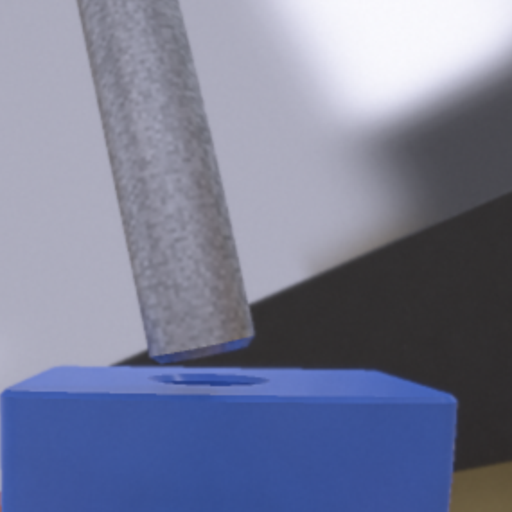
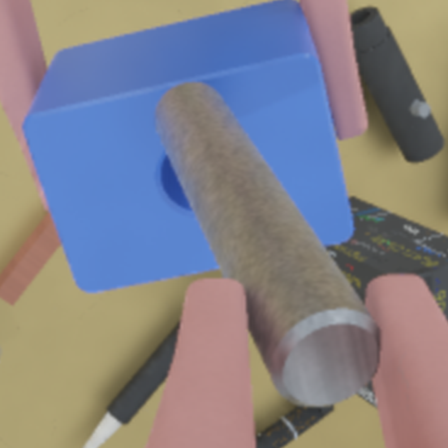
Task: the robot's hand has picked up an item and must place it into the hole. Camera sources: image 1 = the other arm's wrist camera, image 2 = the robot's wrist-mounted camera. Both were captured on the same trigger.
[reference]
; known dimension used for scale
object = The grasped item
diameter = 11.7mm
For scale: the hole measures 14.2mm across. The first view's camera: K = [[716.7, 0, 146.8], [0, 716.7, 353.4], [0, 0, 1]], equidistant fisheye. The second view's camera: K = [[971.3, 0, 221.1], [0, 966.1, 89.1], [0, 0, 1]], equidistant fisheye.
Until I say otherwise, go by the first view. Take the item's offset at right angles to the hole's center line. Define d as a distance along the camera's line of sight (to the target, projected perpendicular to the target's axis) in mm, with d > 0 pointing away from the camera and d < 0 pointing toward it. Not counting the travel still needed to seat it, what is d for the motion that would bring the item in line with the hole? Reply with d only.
13
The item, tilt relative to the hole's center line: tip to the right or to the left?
right
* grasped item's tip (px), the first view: (203, 354)
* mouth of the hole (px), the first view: (208, 379)
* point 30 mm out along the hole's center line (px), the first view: (211, 146)
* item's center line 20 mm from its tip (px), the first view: (166, 176)
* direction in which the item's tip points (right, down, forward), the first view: [0.20, 0.98, 0.02]
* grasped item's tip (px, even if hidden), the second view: (189, 114)
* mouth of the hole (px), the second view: (202, 177)
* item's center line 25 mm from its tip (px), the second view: (225, 177)
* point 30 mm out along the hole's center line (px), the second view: (200, 270)
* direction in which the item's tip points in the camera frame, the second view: [-0.22, -0.32, 0.92]
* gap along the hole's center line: 4 mm
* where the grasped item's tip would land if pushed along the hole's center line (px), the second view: (189, 105)
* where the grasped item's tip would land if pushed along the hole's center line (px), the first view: (203, 390)
